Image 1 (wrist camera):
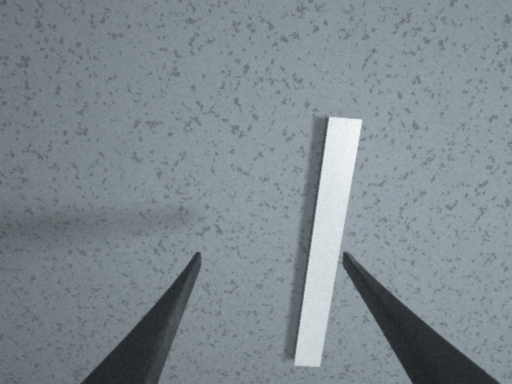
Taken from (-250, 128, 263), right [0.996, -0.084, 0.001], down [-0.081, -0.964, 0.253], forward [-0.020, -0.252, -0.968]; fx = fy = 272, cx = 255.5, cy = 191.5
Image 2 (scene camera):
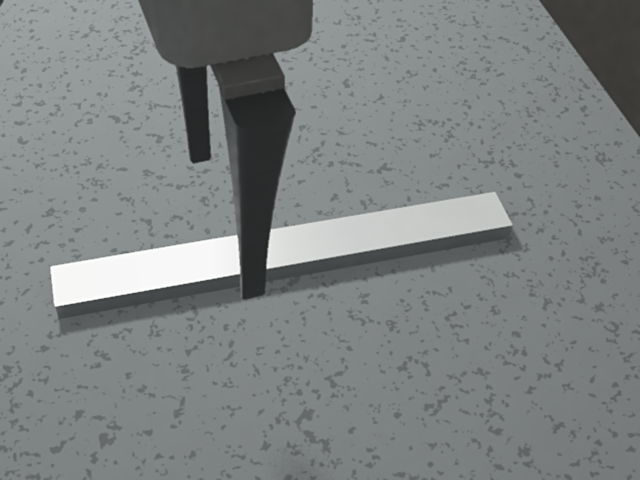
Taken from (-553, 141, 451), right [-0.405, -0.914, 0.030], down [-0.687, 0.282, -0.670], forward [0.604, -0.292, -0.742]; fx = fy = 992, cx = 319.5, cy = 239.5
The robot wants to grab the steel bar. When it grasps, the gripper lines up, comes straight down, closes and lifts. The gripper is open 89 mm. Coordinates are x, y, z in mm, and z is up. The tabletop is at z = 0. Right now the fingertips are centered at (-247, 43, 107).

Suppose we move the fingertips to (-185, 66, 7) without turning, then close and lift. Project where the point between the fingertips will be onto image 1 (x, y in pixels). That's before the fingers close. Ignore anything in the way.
(328, 180)

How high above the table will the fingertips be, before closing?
7 mm

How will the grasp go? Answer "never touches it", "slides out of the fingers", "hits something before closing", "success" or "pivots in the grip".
pivots in the grip

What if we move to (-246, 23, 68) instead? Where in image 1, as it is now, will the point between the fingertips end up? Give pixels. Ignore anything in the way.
(271, 257)

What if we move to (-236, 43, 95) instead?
(286, 248)

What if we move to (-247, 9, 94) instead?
(274, 292)

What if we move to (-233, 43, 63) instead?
(286, 229)
